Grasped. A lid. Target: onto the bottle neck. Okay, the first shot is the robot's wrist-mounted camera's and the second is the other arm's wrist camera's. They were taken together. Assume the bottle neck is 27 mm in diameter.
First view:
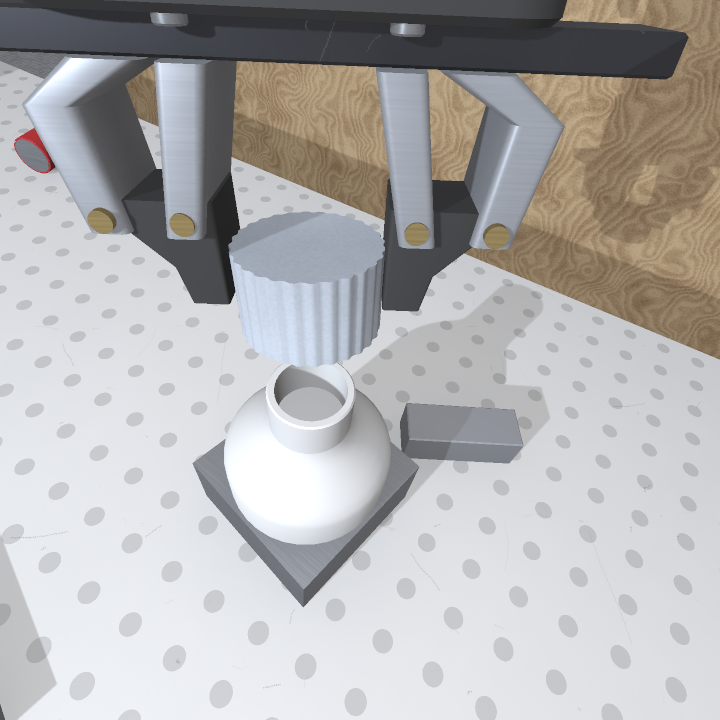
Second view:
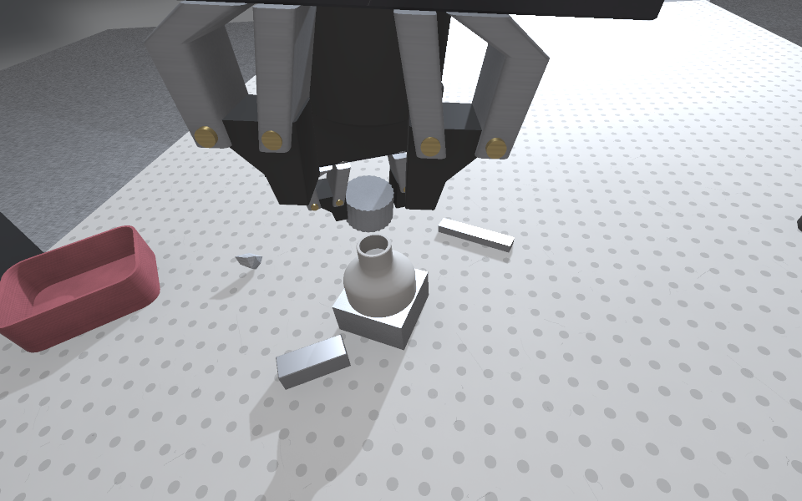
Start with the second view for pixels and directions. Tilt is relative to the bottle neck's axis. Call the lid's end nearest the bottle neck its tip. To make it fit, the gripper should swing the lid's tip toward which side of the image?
Right
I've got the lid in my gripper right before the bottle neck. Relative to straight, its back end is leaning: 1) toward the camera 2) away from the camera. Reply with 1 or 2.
1
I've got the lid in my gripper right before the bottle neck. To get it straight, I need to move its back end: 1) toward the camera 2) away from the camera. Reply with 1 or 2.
2
